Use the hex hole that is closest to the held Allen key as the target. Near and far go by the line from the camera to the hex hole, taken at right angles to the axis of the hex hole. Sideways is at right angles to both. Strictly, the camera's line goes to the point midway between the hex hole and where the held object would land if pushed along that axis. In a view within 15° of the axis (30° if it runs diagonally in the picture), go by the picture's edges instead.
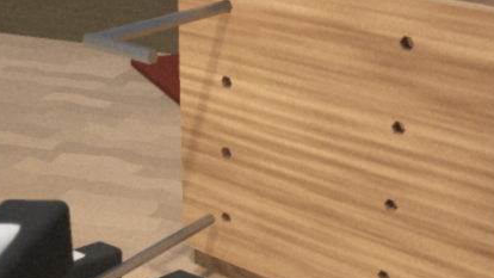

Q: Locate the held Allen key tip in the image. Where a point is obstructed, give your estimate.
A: [211, 218]
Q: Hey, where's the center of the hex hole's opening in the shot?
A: [226, 218]
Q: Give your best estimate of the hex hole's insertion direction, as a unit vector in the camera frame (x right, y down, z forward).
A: [0.54, -0.32, 0.78]
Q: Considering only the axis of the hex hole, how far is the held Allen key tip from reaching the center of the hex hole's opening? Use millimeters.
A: 2.8 mm
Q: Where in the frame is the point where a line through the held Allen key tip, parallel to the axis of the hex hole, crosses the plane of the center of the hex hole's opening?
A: [218, 214]
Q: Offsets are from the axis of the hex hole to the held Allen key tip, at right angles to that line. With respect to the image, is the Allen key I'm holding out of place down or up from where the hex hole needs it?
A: up
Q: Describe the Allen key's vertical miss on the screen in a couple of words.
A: Too far up
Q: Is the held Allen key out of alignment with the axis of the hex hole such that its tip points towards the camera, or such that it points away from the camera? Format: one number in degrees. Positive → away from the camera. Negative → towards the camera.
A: 0
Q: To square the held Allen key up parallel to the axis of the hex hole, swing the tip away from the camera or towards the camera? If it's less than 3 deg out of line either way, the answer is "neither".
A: neither
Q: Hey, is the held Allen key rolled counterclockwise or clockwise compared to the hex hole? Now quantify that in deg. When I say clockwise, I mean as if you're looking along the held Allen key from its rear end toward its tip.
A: Unclear from this view: somewhere between 3 deg clockwise and 33 deg counterclockwise. A closer look or another angle would help.
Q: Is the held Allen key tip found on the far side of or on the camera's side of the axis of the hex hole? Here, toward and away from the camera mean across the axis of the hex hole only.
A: far side
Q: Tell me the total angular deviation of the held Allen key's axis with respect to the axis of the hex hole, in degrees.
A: 0
